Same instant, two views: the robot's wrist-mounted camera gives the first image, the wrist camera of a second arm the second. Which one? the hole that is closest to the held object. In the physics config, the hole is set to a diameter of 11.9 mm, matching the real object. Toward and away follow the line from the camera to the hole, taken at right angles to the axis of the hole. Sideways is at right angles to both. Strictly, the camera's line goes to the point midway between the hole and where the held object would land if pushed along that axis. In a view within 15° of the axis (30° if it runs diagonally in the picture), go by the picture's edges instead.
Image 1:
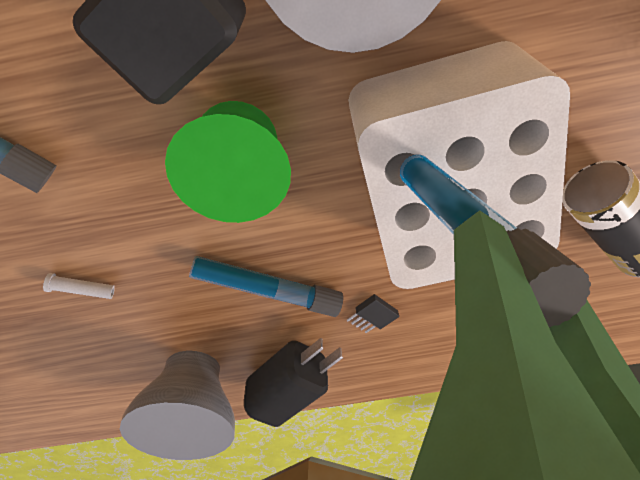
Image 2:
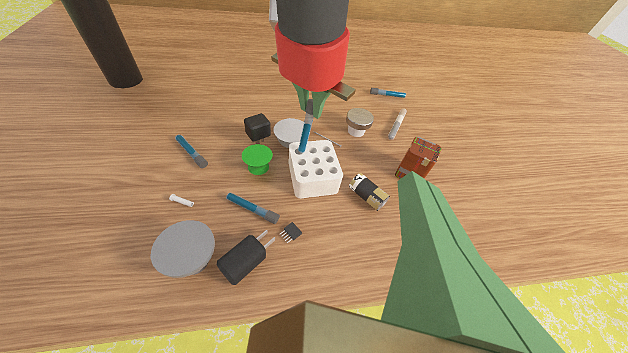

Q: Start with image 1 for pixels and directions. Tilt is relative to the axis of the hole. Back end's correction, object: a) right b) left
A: b
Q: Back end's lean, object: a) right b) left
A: a
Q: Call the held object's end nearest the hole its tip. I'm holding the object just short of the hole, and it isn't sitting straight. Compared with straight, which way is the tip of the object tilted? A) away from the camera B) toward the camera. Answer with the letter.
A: A
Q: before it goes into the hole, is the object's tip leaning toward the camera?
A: no
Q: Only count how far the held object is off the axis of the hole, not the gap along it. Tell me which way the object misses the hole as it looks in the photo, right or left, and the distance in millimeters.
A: Right, 3.2 millimeters
